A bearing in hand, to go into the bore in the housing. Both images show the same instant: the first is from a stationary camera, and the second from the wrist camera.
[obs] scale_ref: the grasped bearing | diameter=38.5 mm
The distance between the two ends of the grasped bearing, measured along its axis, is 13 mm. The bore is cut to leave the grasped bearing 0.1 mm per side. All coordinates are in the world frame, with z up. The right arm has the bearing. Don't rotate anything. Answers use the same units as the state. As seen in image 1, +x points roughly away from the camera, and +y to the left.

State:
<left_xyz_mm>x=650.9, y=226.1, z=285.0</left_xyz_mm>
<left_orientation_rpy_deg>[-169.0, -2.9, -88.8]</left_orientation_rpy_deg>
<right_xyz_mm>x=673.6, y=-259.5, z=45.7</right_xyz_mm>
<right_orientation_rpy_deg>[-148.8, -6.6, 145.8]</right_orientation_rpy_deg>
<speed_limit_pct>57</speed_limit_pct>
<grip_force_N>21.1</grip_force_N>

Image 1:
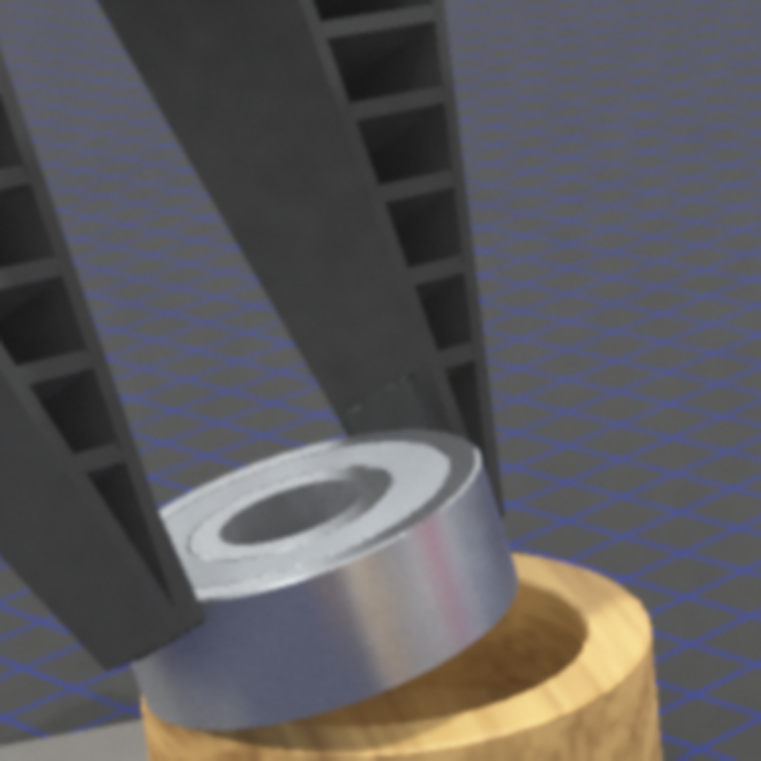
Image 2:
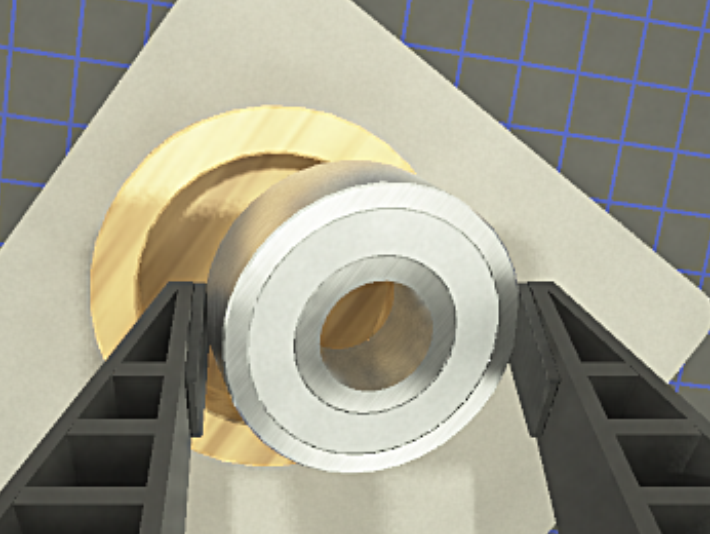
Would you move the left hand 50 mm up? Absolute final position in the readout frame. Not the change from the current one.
x=650.9, y=226.1, z=335.0
